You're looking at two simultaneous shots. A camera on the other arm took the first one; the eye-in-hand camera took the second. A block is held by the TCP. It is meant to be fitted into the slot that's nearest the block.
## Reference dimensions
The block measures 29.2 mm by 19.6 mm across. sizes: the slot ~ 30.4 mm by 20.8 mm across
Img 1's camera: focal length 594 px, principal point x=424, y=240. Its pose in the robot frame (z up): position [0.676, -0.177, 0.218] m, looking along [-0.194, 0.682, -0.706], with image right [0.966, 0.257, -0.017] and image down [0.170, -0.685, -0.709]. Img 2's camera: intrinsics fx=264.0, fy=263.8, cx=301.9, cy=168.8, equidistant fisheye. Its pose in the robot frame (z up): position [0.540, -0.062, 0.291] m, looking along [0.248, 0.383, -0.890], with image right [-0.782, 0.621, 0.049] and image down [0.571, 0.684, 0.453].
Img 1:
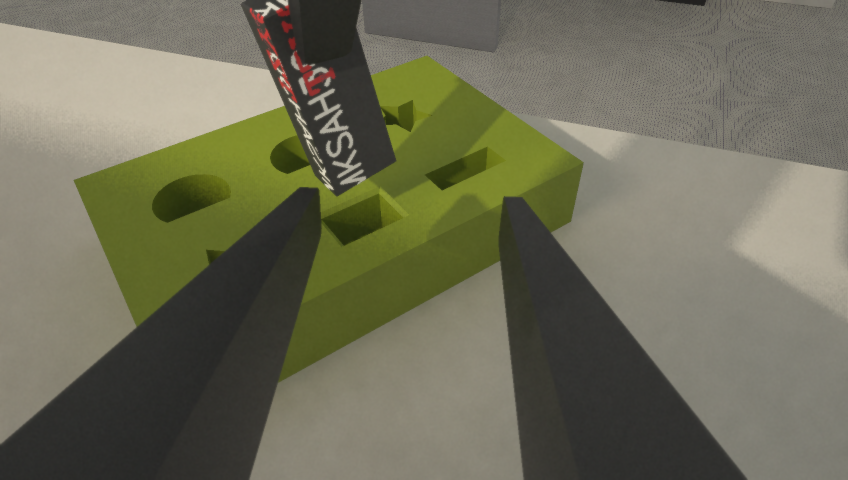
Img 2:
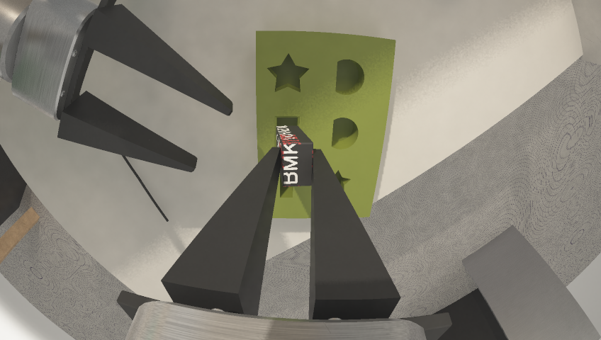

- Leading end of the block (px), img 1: x=355, y=169
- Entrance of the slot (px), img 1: x=361, y=215
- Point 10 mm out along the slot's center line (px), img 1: x=359, y=198
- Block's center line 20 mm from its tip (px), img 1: x=341, y=130
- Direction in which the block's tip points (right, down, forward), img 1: [0.20, 0.69, 0.70]
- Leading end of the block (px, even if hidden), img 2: x=286, y=141
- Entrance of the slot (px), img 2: x=286, y=132
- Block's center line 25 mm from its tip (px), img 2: x=289, y=147
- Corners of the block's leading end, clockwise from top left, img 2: x=276, y=126, x=297, y=126, x=296, y=156, x=277, y=156
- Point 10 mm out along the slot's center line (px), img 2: x=286, y=136
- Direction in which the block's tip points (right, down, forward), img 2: [-0.15, -0.30, 0.94]
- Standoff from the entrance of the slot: 25.7 mm
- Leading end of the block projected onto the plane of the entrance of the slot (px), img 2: x=287, y=132
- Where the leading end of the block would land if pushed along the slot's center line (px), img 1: x=361, y=215
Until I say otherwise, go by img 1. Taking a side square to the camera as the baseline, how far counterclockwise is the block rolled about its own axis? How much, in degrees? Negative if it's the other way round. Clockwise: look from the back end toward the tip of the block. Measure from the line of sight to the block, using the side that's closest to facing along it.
17.8
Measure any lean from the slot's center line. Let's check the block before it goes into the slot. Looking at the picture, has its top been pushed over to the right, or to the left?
Left
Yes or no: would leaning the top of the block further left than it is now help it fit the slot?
no
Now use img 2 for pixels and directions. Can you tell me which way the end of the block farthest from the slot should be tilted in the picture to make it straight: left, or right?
Left
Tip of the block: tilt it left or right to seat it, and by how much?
Right by 5.5°
